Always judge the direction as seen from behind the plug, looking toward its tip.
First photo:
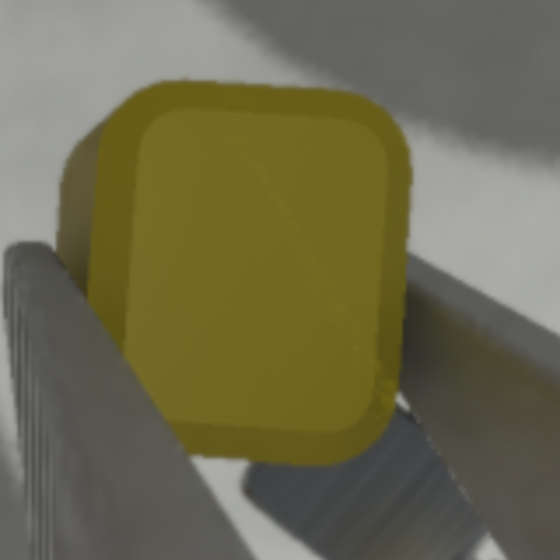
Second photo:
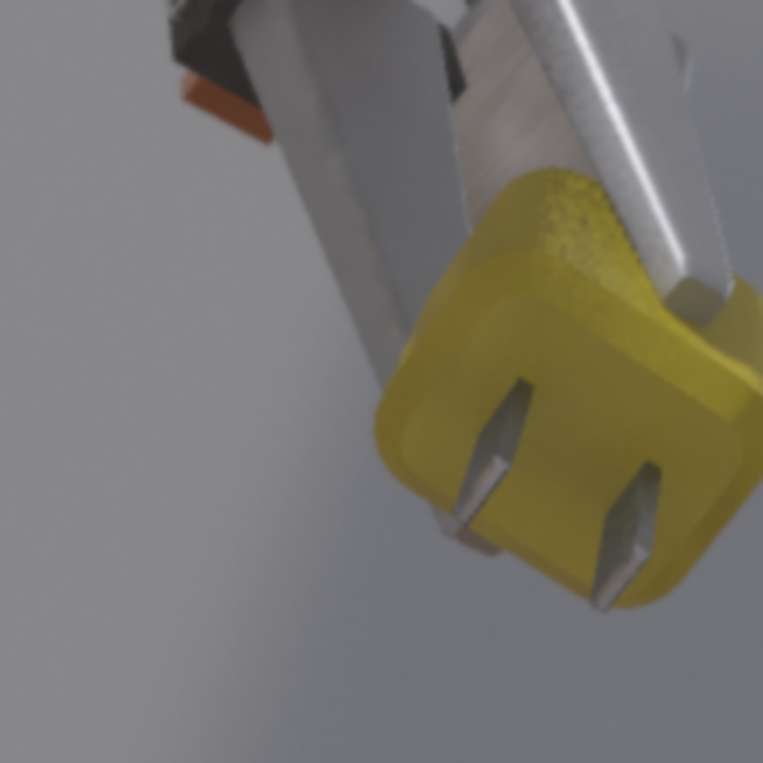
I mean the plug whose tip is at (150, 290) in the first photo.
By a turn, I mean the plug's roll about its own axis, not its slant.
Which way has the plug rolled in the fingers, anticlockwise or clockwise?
Clockwise

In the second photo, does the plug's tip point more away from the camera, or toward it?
Toward

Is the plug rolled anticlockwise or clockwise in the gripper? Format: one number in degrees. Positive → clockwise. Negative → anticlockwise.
5
